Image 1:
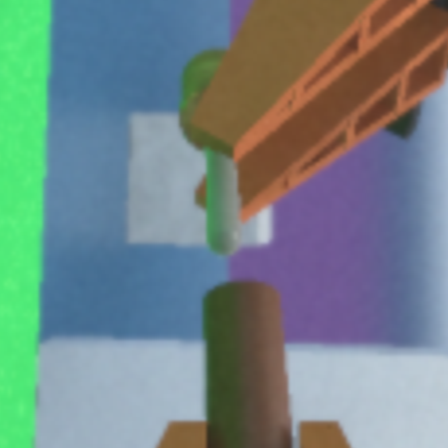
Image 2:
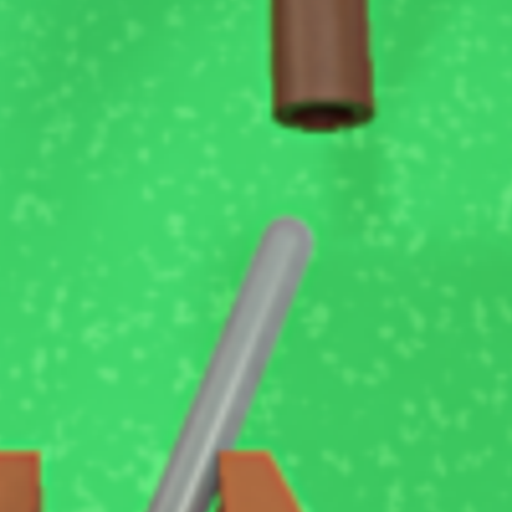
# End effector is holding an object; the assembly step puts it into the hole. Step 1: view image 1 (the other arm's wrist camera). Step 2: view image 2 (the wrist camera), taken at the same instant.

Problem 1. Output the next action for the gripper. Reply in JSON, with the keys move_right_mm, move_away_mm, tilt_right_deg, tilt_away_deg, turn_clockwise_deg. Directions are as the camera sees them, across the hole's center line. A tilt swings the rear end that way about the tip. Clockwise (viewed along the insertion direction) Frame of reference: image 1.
{"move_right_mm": 1.9, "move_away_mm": -2.5, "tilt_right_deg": 0, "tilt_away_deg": -23, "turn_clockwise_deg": 0}

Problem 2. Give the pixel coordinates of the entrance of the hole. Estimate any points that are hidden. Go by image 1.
(241, 300)

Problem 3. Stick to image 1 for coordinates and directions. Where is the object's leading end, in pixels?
(224, 248)

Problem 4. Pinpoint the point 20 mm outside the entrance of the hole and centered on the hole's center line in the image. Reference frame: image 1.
(234, 175)

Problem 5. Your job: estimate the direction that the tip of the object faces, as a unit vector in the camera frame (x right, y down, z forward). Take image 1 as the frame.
[0.05, 0.37, -0.93]

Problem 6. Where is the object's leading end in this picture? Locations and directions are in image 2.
(296, 219)

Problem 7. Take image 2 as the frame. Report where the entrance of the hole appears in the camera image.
(323, 116)

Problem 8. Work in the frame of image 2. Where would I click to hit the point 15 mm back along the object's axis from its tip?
(234, 370)

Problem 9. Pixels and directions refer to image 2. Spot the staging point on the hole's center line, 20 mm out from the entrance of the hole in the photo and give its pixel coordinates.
(332, 332)

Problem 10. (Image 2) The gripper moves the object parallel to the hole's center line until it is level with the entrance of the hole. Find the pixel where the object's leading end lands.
(293, 121)

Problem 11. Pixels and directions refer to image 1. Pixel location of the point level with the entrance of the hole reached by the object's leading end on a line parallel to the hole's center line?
(227, 311)

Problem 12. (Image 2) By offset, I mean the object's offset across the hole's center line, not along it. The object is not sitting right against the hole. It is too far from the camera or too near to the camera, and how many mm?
Too far from the camera, by 1.4 mm.
